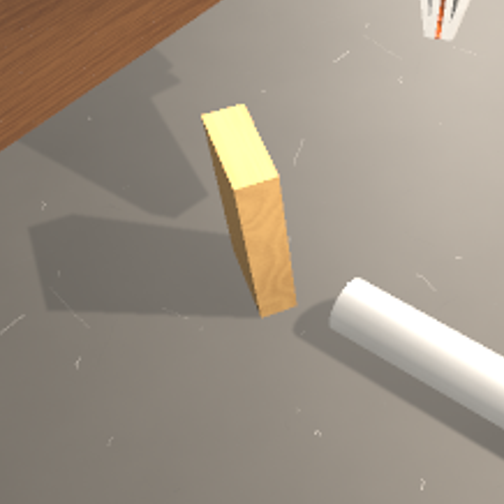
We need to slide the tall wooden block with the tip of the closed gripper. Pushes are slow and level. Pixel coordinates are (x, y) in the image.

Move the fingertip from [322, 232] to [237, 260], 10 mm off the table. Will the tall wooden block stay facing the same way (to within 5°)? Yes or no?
No

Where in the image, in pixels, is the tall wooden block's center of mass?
[253, 218]

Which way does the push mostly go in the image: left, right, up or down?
left
